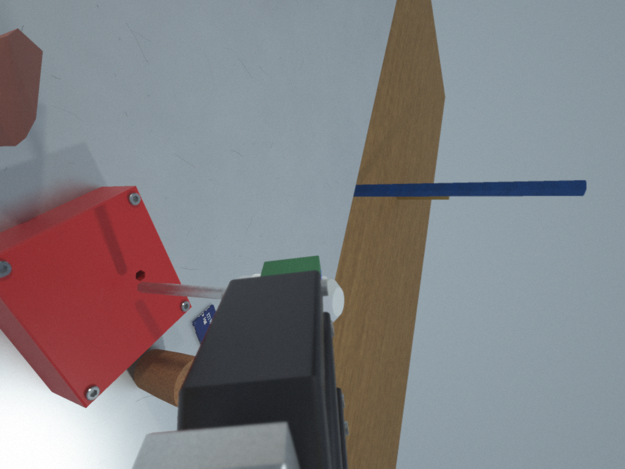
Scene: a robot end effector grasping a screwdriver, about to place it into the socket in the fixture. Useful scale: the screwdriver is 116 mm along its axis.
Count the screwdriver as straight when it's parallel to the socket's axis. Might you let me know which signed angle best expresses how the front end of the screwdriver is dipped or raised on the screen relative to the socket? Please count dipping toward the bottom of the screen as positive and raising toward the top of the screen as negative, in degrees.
+4°

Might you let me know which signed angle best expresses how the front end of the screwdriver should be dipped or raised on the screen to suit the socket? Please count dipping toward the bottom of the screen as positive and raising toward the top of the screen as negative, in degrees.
-4°

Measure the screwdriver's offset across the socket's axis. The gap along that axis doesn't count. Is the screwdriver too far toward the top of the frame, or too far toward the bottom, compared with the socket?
Too far toward the bottom

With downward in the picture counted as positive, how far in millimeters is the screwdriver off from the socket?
+6 mm

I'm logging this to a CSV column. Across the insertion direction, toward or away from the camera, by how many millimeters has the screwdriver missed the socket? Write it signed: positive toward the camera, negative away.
6
